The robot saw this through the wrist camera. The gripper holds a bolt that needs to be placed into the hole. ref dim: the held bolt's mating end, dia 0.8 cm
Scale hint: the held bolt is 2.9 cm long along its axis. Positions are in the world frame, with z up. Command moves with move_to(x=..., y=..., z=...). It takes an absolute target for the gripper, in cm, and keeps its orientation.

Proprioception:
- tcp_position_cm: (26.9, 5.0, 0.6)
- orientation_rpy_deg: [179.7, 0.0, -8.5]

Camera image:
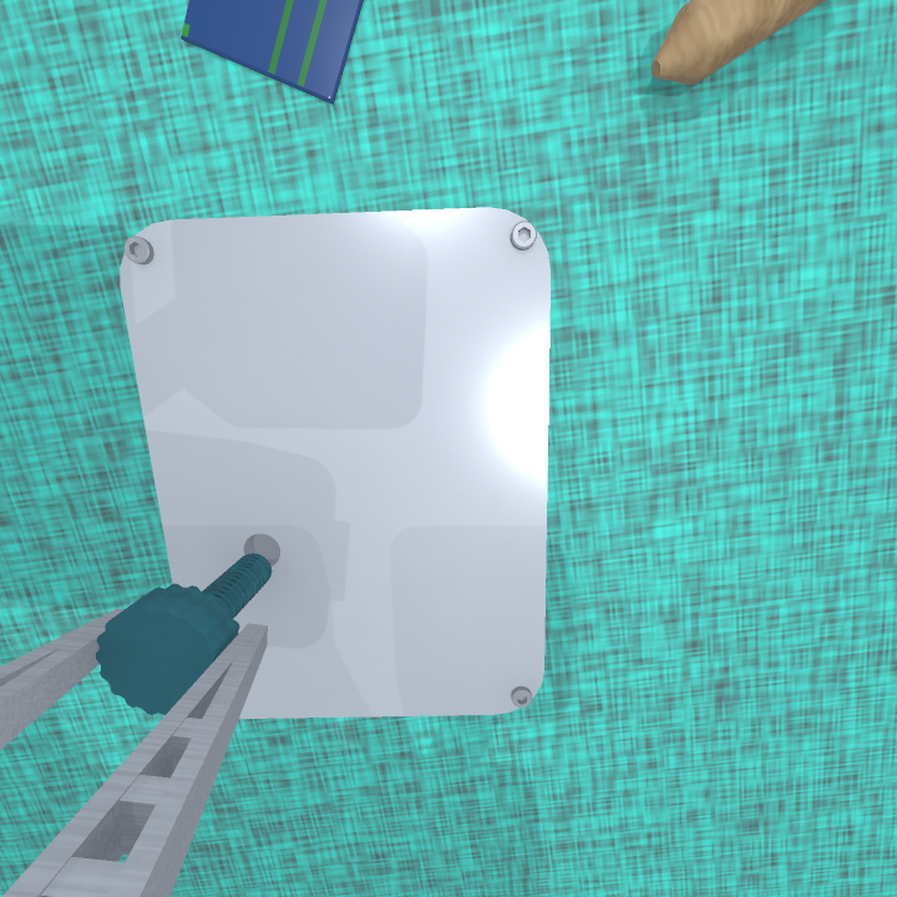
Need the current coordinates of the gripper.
(26.9, 5.0, 0.6)
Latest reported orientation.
[179.7, 0.0, -8.5]
